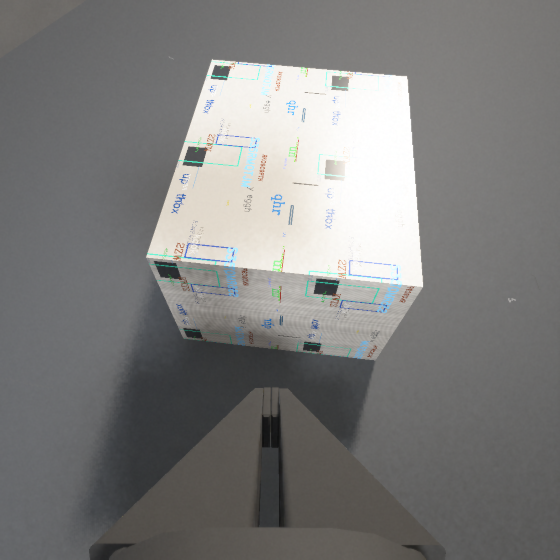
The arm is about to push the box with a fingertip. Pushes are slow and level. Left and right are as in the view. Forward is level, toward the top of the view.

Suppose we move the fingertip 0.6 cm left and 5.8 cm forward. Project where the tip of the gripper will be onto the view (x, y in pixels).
[256, 247]

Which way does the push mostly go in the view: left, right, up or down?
up

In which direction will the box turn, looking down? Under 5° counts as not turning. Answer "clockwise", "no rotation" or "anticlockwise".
clockwise

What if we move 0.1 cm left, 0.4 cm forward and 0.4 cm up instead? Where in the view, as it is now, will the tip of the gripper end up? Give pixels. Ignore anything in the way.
[266, 386]

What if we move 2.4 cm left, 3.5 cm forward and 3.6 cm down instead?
[215, 340]
